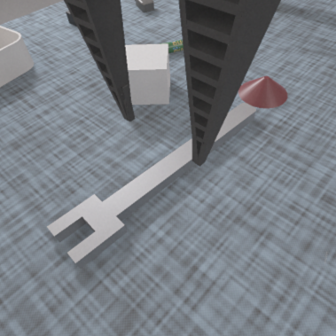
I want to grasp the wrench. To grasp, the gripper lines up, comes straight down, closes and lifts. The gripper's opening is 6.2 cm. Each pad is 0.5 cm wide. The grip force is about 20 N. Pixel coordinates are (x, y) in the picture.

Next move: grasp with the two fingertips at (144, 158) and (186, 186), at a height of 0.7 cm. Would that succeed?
Yes
